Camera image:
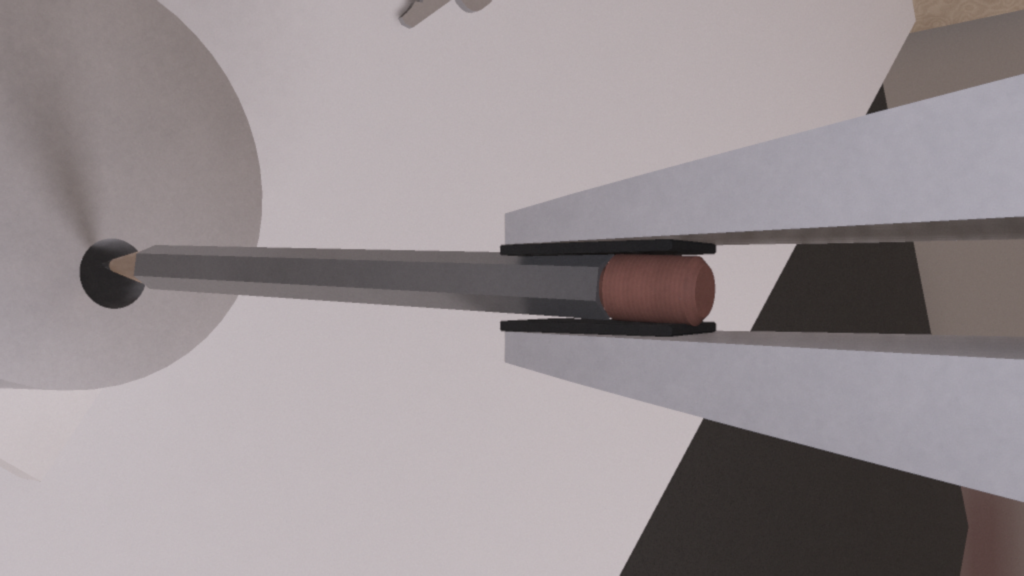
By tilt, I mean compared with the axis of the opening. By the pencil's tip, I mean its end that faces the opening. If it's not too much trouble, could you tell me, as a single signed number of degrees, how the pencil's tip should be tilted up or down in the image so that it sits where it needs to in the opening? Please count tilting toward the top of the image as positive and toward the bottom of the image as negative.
-5°
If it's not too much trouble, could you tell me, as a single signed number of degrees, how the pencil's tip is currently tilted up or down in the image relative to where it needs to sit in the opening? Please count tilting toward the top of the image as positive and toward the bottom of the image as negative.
+5°
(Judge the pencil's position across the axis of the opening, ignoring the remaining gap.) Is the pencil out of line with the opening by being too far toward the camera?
Yes
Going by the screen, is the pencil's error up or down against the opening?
The error is up on the screen.
